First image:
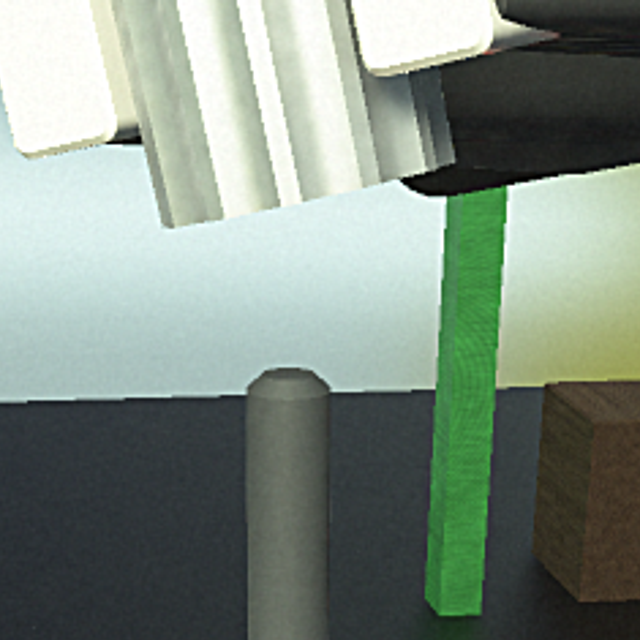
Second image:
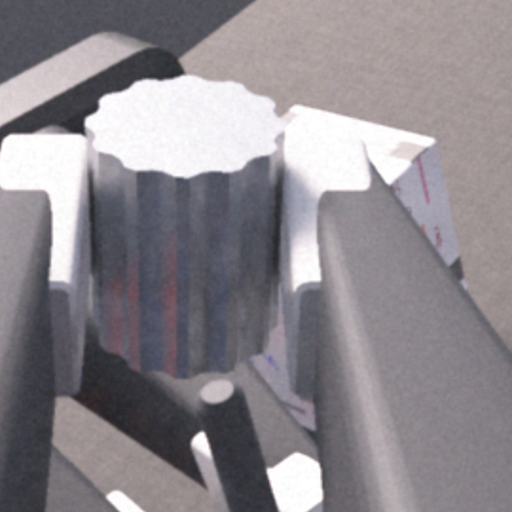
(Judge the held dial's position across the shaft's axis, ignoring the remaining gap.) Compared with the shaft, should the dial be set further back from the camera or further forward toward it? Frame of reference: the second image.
Further back
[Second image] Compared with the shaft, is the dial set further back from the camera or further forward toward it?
Further forward
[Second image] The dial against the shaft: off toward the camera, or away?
toward the camera
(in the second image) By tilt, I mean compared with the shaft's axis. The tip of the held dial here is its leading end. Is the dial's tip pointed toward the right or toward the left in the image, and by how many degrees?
Toward the left, 14.1°
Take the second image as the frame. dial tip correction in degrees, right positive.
14.1
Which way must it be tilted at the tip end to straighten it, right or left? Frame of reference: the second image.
right
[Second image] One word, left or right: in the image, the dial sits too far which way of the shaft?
left
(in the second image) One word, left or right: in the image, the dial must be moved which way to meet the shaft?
right
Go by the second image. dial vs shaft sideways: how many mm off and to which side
1 mm, left
